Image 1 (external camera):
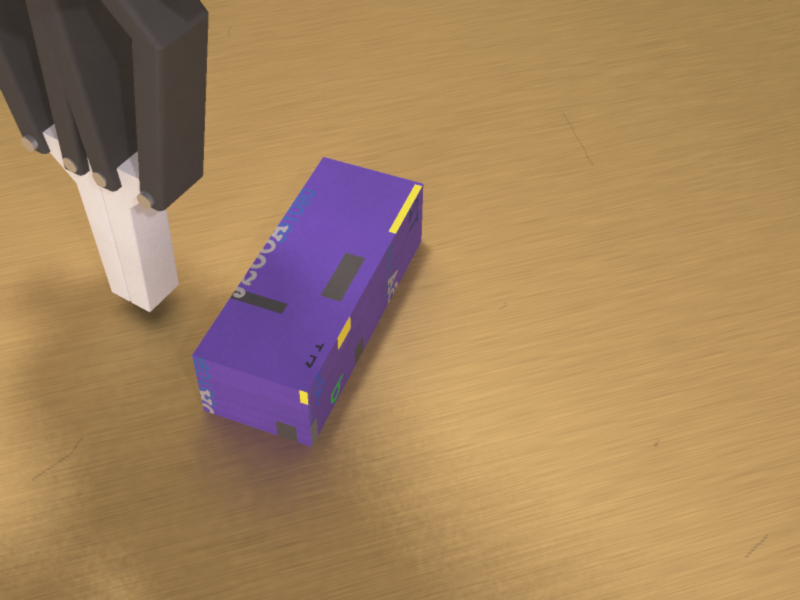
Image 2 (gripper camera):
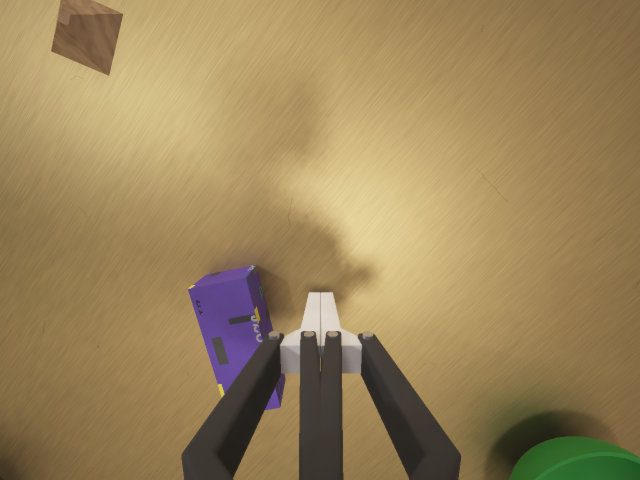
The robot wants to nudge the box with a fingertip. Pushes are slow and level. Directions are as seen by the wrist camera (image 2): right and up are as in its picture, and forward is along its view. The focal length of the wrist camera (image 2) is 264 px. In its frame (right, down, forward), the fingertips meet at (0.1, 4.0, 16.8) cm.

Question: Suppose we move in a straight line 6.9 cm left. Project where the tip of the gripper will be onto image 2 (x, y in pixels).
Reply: (212, 302)

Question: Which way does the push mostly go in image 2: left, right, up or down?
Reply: left

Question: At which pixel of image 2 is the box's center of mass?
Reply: (242, 339)

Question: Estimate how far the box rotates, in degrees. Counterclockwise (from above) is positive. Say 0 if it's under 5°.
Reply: 45

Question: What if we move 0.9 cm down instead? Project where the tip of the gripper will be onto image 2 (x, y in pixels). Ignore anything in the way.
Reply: (320, 317)
